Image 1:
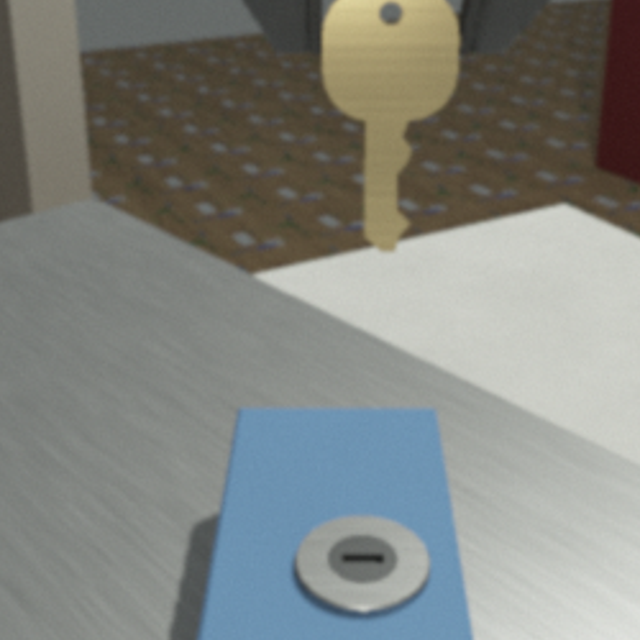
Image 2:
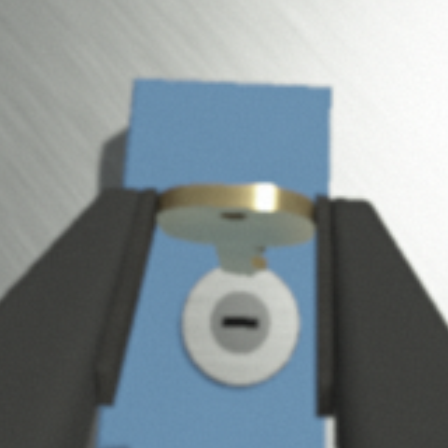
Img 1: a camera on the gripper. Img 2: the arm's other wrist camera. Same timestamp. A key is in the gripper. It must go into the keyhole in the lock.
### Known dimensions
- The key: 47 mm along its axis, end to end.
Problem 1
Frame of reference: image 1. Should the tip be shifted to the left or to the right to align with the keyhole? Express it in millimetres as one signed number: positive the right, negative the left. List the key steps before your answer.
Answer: Tip at (388,249), keyhole at (362,558)
Gap along the axis ≈ 67.9 mm
Pushed straight in, it lands at (381,557)
Its miss has a component of 19.0 px to the right
Scale that way ≈ 4.94 px/mm
Offset = 19.0 / 4.94 = 3.8 mm
Answer: -3.8
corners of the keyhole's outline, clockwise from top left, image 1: (341,554), (383,554), (383,562), (341,562)
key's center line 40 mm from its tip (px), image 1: (390,25)
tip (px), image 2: (246,270)
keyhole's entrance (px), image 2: (240,322)
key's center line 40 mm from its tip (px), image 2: (234,208)
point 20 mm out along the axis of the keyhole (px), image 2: (236,309)
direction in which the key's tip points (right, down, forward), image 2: [0.06, 0.46, 0.89]
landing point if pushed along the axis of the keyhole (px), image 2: (257,322)
